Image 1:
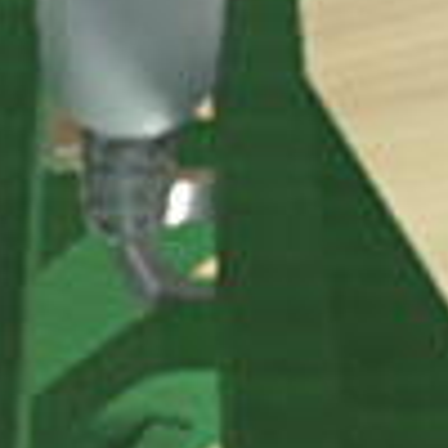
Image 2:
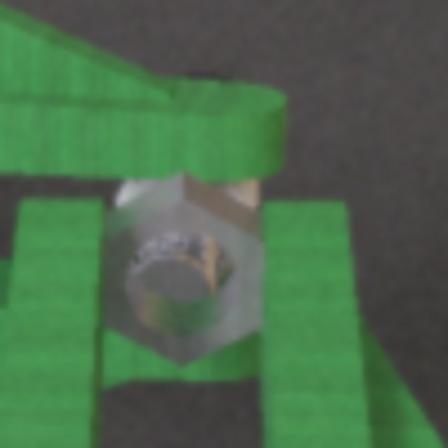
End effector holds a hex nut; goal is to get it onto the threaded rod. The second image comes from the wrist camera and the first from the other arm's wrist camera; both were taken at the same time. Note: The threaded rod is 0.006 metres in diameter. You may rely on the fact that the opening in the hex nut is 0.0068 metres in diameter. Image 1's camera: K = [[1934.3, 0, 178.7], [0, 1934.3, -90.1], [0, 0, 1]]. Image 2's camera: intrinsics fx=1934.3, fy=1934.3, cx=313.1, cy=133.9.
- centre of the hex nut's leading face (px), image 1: (197, 229)
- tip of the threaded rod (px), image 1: (127, 205)
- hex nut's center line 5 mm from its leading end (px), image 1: (190, 263)
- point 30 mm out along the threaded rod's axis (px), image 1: (124, 412)
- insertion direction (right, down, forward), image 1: [0.03, -0.64, -0.76]
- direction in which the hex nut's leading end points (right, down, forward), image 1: [0.09, -0.60, -0.80]
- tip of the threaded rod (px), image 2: (171, 296)
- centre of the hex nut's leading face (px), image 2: (183, 251)
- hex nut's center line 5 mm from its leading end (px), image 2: (183, 284)
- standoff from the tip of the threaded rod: 4.6 mm
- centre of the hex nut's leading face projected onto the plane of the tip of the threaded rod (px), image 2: (187, 228)
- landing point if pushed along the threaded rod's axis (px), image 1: (200, 192)
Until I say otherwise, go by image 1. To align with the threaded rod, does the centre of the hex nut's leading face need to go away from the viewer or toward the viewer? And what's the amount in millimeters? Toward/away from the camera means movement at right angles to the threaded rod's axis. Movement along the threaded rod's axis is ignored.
toward, 1.2 mm
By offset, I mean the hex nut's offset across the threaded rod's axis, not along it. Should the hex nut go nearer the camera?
Yes
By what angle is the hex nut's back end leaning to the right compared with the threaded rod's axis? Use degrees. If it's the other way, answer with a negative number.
-4
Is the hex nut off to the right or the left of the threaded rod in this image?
The right
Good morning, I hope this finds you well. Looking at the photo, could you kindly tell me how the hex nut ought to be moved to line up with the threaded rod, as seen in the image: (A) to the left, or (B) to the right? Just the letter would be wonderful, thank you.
A
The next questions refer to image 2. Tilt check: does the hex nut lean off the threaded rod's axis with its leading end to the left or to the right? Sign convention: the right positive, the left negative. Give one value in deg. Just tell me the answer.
-4
